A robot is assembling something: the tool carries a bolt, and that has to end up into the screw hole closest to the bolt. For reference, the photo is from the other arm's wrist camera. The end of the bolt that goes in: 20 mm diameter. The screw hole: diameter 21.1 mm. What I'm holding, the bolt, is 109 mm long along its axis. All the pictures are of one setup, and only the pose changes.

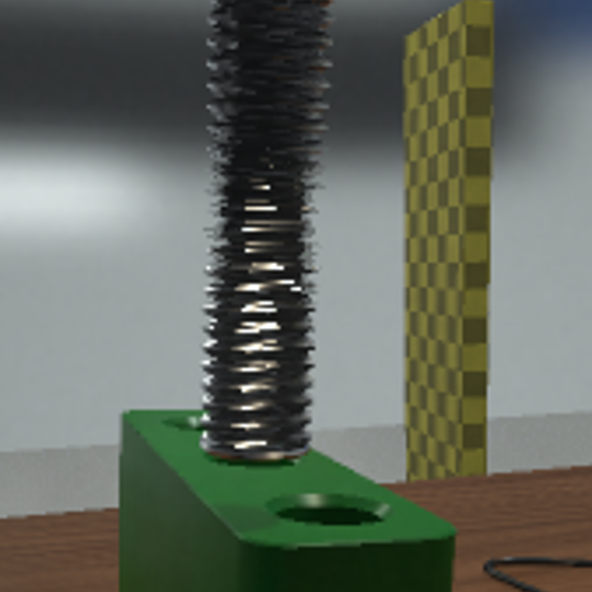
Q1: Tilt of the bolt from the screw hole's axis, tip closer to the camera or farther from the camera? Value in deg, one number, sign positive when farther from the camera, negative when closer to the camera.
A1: +4
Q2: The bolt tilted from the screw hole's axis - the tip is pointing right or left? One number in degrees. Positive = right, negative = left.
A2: 0

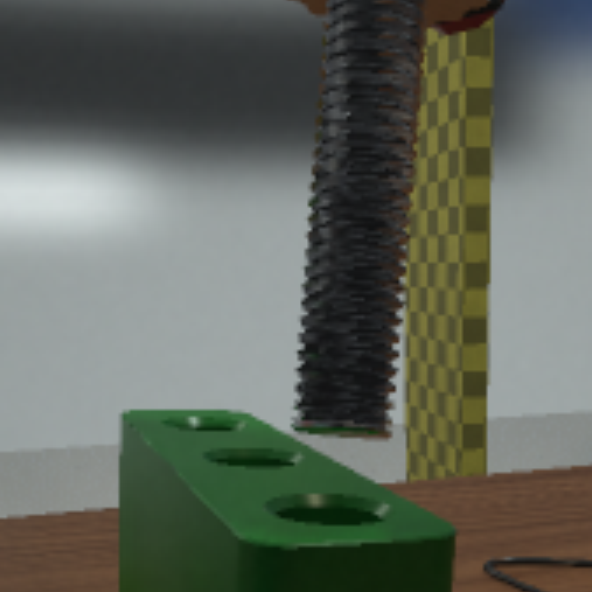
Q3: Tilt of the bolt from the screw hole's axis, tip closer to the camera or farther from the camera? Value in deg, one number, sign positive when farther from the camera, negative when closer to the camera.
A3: -13
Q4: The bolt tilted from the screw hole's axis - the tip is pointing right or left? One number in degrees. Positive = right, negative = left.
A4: -2

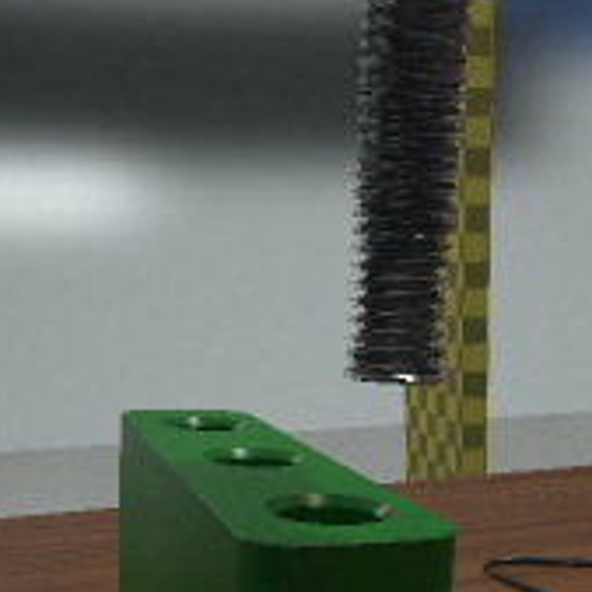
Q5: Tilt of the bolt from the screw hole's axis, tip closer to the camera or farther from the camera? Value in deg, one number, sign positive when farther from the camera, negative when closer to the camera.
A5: 0
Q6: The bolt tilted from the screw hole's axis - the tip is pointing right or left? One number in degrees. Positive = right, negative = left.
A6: 0

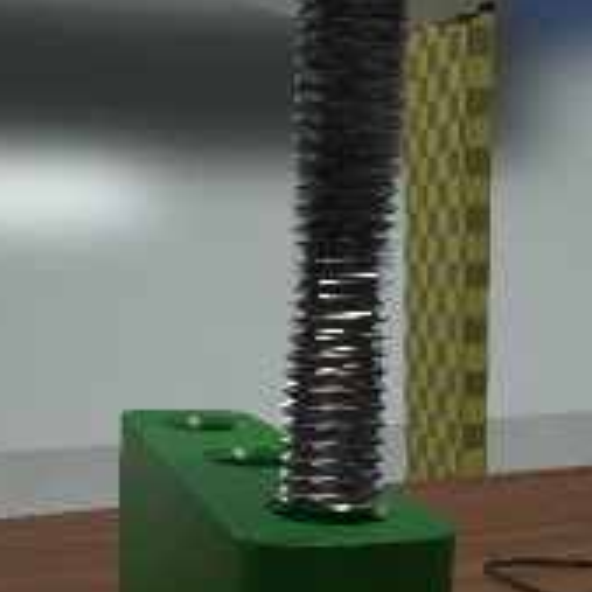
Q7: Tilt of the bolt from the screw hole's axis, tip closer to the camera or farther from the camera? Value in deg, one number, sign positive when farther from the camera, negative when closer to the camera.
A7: 0
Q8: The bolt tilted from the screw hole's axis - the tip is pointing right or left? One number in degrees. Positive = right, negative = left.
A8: 0

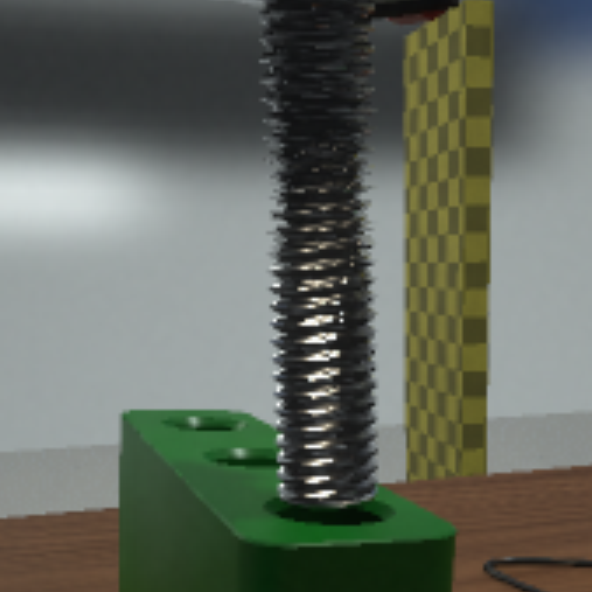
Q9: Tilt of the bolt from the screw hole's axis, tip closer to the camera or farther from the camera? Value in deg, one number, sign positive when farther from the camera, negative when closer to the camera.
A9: +6
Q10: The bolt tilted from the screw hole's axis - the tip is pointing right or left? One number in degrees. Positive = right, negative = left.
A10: +4

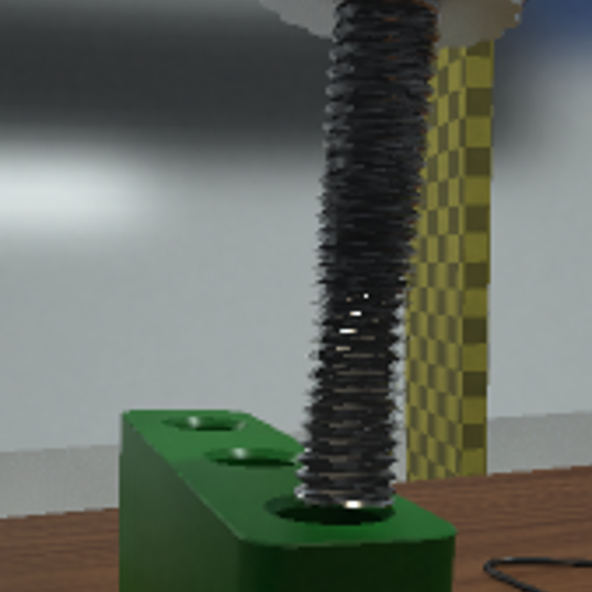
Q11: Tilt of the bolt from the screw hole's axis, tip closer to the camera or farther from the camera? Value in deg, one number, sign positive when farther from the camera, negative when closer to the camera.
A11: -3
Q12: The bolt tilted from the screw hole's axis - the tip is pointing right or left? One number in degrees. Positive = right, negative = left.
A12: -2

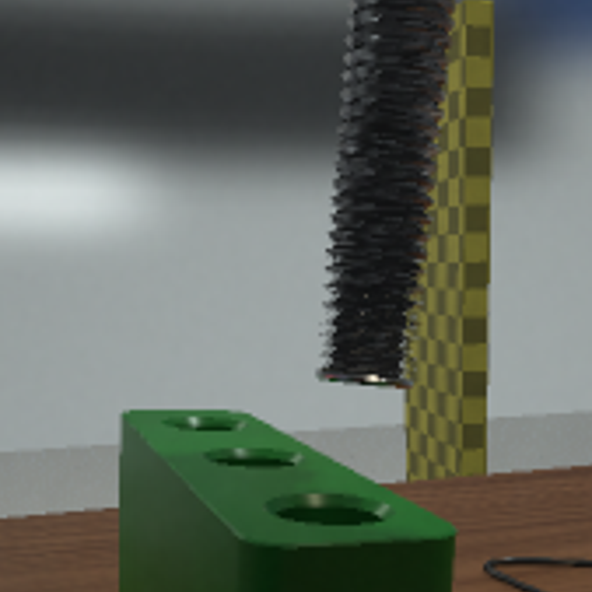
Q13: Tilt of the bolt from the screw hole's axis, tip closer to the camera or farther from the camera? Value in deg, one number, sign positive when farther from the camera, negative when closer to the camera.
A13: -4
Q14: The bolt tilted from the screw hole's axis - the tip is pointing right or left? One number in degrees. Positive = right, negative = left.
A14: -3

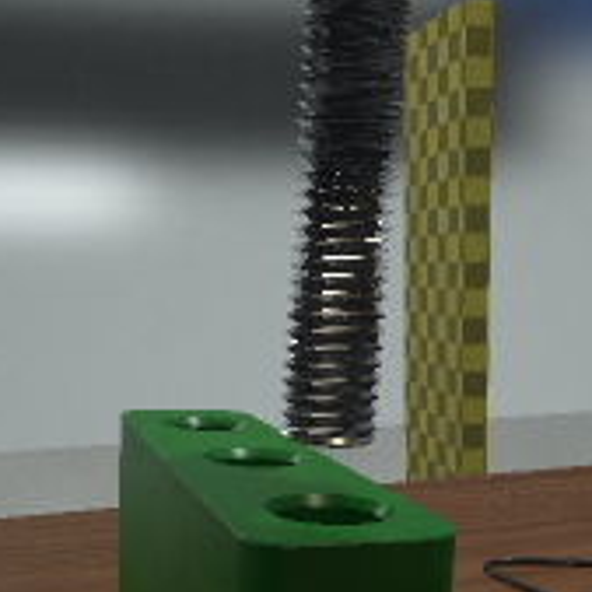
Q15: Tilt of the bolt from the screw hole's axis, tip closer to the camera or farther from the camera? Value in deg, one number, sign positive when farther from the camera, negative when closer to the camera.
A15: +4
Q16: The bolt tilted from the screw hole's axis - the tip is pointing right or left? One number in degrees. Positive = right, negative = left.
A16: -1
